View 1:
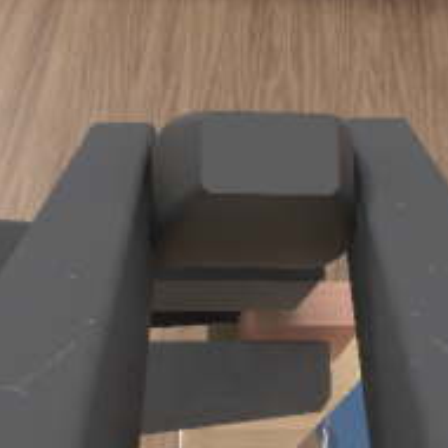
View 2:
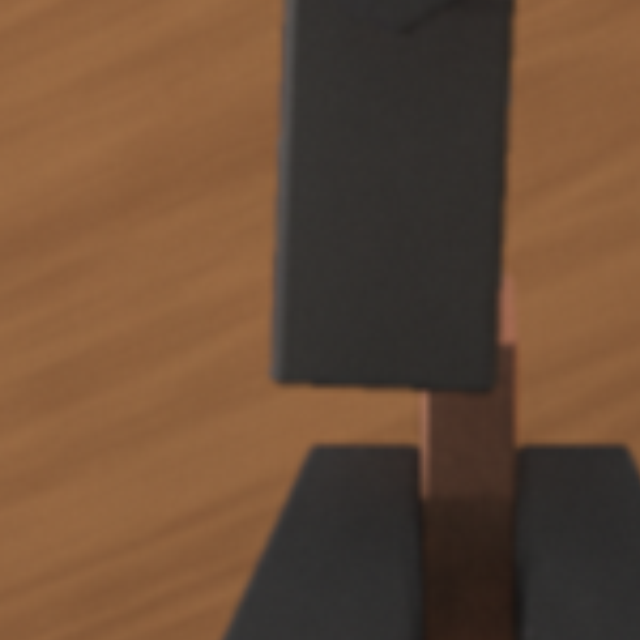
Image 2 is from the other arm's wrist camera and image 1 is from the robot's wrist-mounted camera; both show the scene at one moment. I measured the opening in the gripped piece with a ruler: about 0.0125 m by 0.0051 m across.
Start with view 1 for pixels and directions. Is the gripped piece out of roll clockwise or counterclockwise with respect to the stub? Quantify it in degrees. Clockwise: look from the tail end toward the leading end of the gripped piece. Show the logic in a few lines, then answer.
Across its leading end, its midline runs from (139, 264) to (296, 266)
Matched to the stub, that would run from (139, 264) to (296, 266)
So it's rolled about 0°
So: 0 degrees

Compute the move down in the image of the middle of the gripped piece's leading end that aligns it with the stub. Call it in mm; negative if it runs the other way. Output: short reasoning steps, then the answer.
Leading end at (218, 265), stub at (308, 302)
Gap along the axis ≈ 1.3 mm
Pushed straight on, it lands at (217, 268)
Its miss has a component of 32.1 px up in the image
Scale that way ≈ 9.71 px/mm
Offset = 32.1 / 9.71 = 3.3 mm
So: +3.3

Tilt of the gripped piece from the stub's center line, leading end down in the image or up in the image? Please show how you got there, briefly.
Leading end at (218, 265)
30 mm back along its center line: (252, 190)
If it were straight, that would be at (241, 175)
The difference has a component of 15.4 px down in the image
At about 11.73 px/mm, that's 15.4 / 11.73 = 1.3 mm
Its tail end leans asin(1.3 / 30) = 2° that way, so its leading end points up in the image
So: Up

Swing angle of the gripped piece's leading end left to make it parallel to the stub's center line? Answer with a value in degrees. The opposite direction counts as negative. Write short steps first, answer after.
Leading end at (218, 265)
30 mm back along its center line: (252, 190)
If it were straight, that would be at (241, 175)
The difference has a component of 11.4 px right
At about 11.9 px/mm, that's 11.4 / 11.9 = 1.0 mm
Its tail end leans asin(1.0 / 30) = 2° that way, so its leading end points left
So: -2
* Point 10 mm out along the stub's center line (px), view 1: (321, 279)
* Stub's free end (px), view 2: (469, 307)
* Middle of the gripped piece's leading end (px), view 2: (389, 338)
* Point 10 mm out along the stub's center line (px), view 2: (469, 103)
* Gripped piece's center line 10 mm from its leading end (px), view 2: (399, 113)
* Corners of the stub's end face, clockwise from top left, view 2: (426, 275), (512, 275), (517, 342), (420, 342)
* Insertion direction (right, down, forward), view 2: [0.00, 0.99, 0.11]
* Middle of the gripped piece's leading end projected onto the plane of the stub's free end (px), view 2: (390, 367)

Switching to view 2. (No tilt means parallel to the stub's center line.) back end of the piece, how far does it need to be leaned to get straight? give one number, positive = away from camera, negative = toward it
-2°

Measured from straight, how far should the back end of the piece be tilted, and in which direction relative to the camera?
2°, toward the camera
